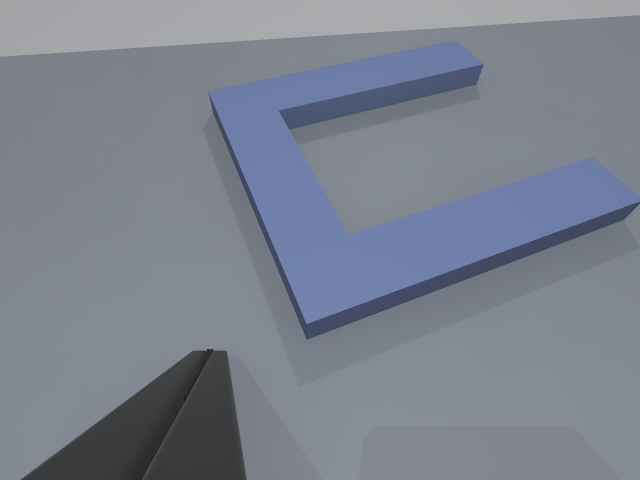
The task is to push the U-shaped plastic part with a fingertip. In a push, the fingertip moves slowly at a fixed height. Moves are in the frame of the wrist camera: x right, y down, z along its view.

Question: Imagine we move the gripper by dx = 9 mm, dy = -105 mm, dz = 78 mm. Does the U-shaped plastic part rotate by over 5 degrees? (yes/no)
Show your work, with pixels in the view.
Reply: The push goes from (210, 359) to (268, 111).
In the view, it goes mostly up.
The center of mass is at (376, 157).
The push's line passes left of the center of mass.
Pushing up, left of the center of mass, turns it clockwise.
Answer: yes
